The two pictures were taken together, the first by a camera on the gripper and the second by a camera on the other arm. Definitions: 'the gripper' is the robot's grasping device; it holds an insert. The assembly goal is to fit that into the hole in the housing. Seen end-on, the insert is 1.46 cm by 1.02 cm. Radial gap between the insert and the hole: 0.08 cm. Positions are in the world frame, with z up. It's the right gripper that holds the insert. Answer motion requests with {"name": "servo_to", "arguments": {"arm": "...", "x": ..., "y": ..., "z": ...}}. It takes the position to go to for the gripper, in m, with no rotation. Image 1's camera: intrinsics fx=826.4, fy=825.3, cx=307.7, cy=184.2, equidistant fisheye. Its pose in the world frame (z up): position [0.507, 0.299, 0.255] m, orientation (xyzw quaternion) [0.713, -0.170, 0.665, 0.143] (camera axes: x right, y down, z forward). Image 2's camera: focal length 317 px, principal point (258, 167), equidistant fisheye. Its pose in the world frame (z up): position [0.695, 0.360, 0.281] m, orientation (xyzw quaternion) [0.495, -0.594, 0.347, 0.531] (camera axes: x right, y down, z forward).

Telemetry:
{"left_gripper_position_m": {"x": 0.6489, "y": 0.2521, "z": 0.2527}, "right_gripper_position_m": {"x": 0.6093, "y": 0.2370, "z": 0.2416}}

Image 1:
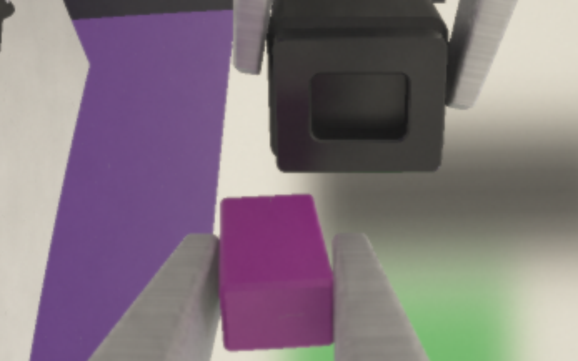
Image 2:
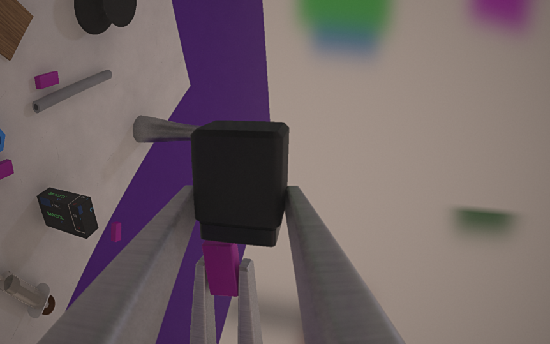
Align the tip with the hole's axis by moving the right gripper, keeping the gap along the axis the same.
{"name": "servo_to", "arguments": {"arm": "right", "x": 0.6100, "y": 0.2503, "z": 0.2571}}
